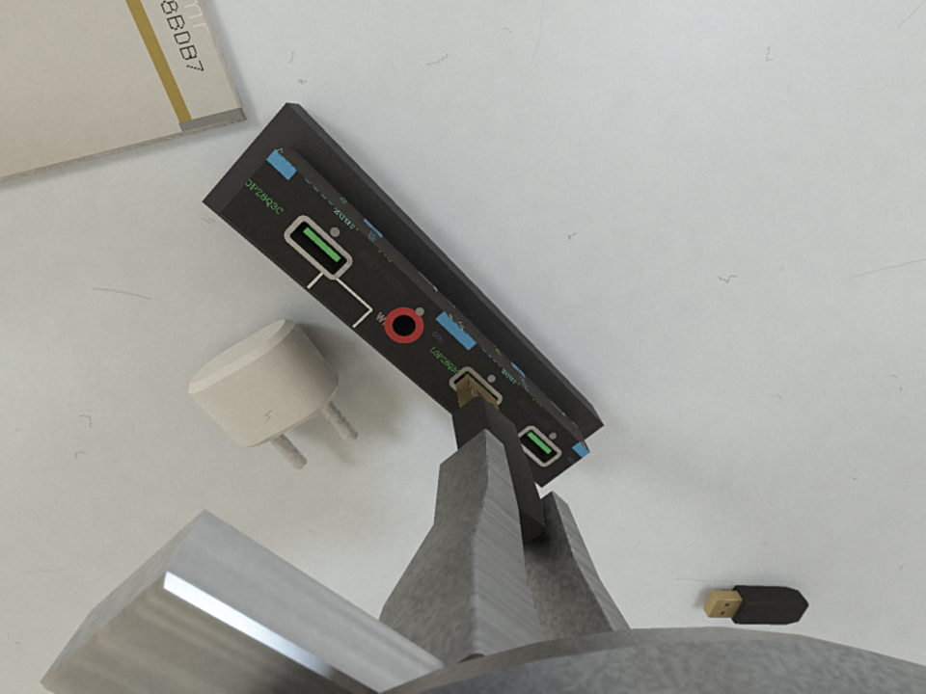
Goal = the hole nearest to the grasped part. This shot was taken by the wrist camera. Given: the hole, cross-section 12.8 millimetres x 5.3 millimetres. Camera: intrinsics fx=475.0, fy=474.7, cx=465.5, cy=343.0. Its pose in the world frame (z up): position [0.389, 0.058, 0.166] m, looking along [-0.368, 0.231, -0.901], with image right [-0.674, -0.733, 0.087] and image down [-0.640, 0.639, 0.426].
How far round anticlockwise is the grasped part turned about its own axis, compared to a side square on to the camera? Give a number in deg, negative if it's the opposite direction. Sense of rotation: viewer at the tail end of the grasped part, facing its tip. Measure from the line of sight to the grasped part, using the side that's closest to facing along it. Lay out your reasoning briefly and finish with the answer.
Across its tip, its midline runs from (469,397) to (482,386)
Square to the camera, that would run from (467,394) to (484,389)
So it's rolled about 28° anticlockwise
Answer: 28
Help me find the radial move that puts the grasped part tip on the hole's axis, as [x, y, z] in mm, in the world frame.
[-0.1, -0.1, 0.0]
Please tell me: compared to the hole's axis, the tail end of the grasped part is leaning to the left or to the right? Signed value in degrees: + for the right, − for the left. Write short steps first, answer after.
Tip at (475,392)
10 mm back along its center line: (482,415)
If it were straight, that would be at (480,413)
The difference has a component of 1.5 px to the right
At about 4.05 px/mm, that's 1.5 / 4.05 = 0.4 mm
Its tail end leans asin(0.4 / 10) = 2° that way, so its tip points to the left
Answer: 2
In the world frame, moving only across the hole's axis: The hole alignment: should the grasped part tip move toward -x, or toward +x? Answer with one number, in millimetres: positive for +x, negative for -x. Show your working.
Move to the right ≈ 0.1 mm, along [-0.53, -0.85, 0.00]
Move away from the viewer ≈ 0.1 mm, along [-0.85, 0.53, 0.00]
x: 0.1 × -0.53 + 0.1 × -0.85 = -0.1 mm
Answer: -0.1
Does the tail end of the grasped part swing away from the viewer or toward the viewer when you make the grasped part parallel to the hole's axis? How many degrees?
5 degrees toward
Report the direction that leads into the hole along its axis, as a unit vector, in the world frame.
[0.00, 0.00, -1.00]
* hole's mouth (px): (476,390)
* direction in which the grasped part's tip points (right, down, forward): [-0.14, -0.50, 0.86]
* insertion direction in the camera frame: [-0.09, -0.43, 0.90]
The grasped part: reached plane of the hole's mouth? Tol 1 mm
yes
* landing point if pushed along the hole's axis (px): (475,390)
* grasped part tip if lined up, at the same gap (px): (476,392)
